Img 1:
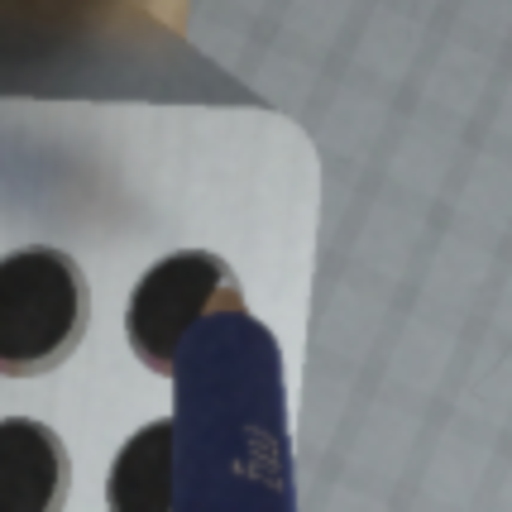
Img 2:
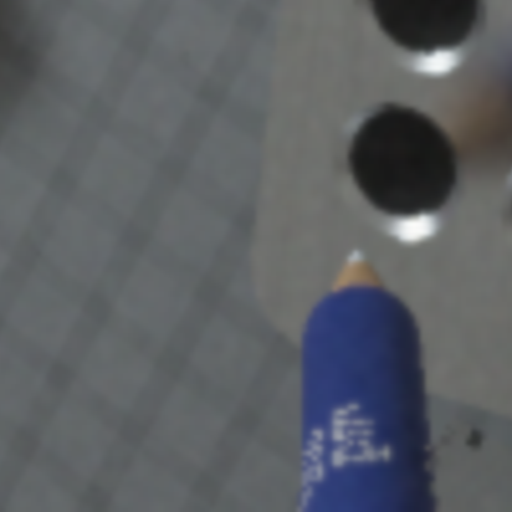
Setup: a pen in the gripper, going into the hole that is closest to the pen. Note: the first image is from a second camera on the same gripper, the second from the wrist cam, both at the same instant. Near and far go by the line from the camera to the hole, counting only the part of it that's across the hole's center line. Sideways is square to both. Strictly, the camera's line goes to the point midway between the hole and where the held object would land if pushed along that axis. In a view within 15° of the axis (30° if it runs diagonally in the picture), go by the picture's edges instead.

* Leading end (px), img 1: (225, 282)
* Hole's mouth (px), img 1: (185, 313)
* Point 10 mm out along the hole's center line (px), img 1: (219, 352)
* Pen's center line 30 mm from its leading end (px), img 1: (231, 442)
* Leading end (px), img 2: (357, 255)
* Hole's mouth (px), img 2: (398, 170)
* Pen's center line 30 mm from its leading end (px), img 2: (365, 425)
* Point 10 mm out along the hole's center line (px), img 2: (364, 218)
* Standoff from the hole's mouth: 6.9 mm
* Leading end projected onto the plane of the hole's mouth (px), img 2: (380, 221)
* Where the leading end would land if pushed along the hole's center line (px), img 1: (201, 258)

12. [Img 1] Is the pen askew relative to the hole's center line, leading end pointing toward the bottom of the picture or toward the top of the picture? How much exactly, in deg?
Up, 4°

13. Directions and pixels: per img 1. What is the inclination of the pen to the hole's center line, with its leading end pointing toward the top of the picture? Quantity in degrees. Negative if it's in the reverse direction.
4

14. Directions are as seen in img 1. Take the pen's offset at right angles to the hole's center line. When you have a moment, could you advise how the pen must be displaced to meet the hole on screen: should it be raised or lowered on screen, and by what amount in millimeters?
Lowered, 5.1 mm
